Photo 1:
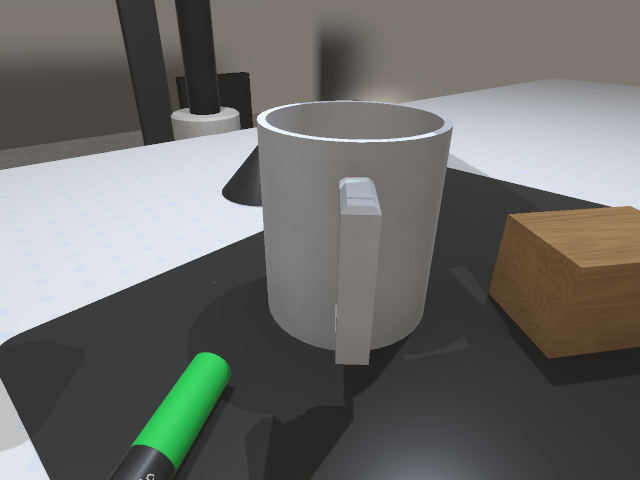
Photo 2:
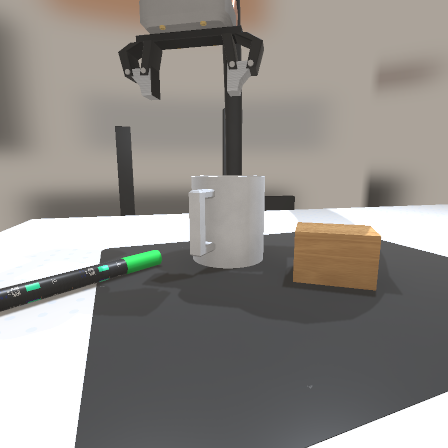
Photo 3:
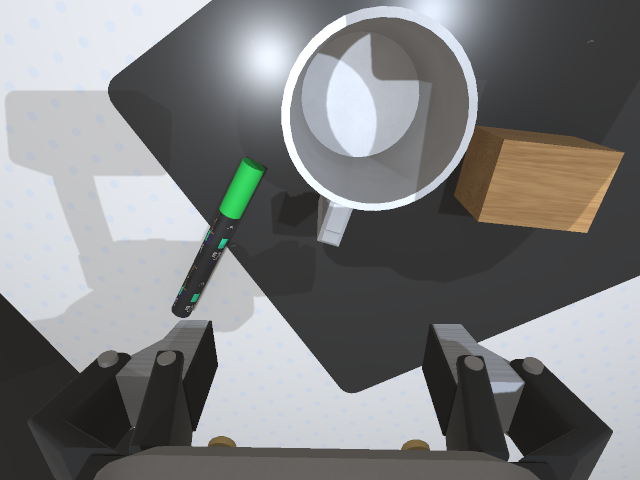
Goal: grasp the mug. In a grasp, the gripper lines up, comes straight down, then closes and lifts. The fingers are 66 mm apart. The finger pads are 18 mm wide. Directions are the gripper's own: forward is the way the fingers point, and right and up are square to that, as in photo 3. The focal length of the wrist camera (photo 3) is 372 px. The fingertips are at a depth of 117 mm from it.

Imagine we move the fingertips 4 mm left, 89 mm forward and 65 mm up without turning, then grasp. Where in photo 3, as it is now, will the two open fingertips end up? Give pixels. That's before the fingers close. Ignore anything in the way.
(241, 96) and (387, 98)

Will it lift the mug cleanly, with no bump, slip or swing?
Yes

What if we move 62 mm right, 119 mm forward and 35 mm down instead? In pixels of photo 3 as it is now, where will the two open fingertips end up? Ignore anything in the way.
(366, 260) and (469, 261)

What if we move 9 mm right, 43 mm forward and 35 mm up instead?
(259, 193) and (435, 195)
